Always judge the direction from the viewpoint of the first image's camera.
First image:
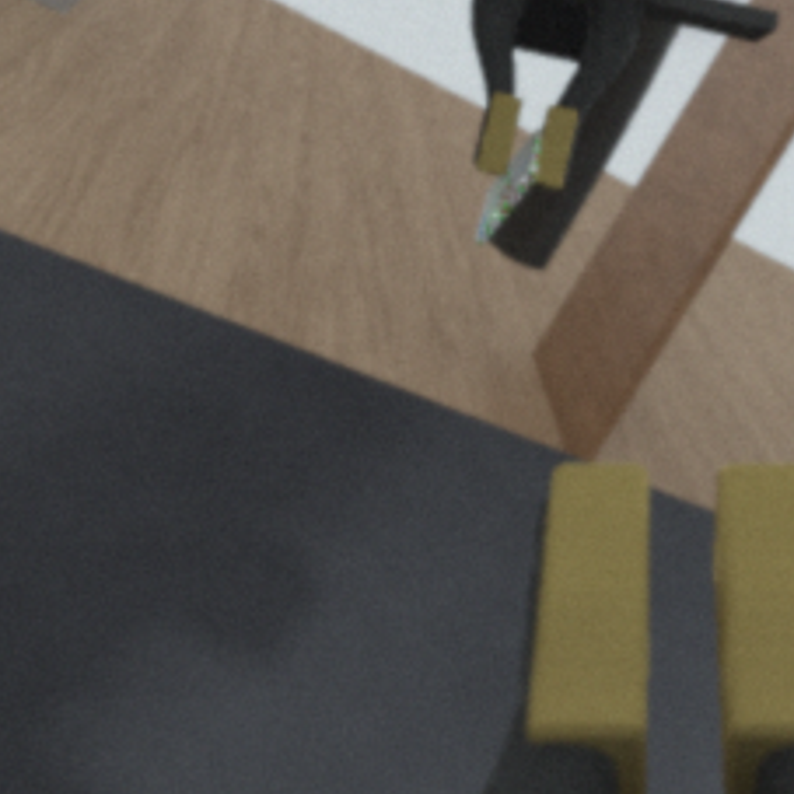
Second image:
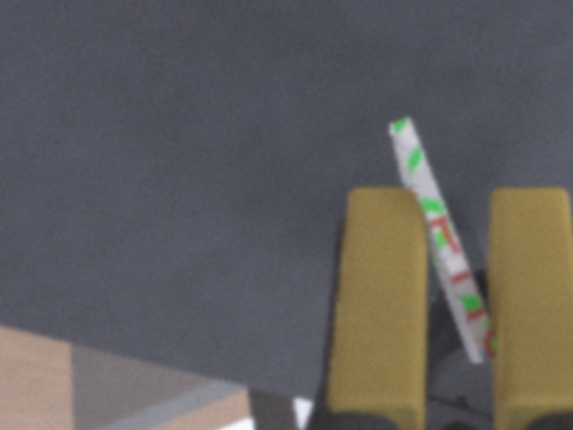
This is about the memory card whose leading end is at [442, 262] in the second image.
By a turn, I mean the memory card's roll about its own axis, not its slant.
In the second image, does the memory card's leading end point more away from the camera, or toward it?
Away
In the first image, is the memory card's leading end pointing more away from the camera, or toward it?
Toward
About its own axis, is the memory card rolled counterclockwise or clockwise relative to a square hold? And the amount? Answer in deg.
Clockwise, 23.1°
